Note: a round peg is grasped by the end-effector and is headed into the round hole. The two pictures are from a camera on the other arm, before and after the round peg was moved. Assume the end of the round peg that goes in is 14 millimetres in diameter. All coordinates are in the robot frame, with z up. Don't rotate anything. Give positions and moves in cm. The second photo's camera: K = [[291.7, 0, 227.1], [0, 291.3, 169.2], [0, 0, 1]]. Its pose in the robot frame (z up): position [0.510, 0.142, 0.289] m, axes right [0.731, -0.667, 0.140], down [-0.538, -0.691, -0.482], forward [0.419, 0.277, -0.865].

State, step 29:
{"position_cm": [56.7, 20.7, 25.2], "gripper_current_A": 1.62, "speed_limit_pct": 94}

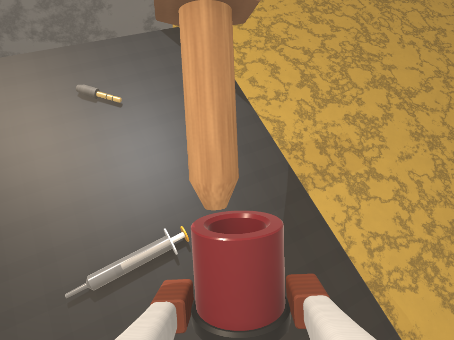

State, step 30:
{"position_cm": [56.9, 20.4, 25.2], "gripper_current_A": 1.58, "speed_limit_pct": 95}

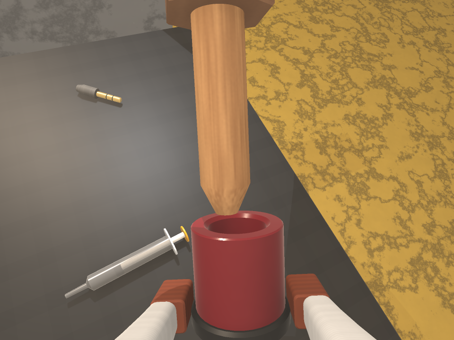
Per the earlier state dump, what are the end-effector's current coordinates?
[56.9, 20.4, 25.2]
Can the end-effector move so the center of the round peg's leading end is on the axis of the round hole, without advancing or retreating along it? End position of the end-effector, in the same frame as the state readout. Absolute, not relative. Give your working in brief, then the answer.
Now at [56.9, 20.4, 25.2]
Move by [0.3, -0.1, -0.2]
x: 56.9 + 0.3 = 57.2
y: 20.4 - 0.1 = 20.3
z: 25.2 - 0.2 = 25.0
So: [57.2, 20.3, 25.0]
